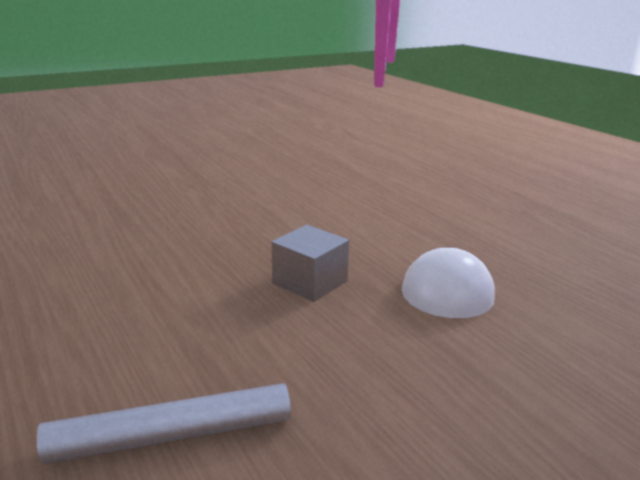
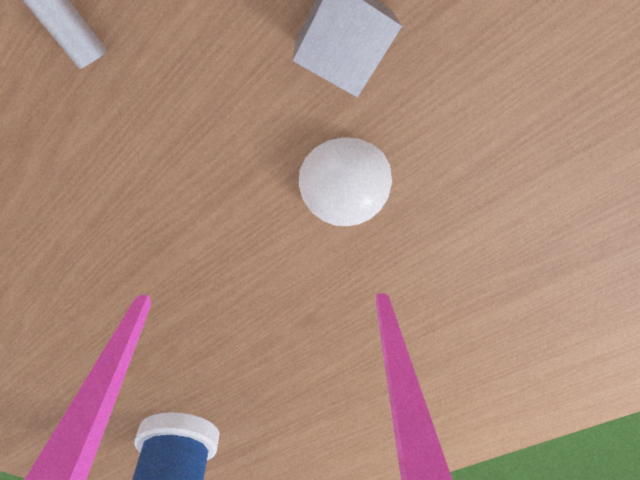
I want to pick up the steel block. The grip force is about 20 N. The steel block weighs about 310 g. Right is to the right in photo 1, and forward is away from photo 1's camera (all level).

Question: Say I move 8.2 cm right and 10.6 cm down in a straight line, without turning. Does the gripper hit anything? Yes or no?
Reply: No
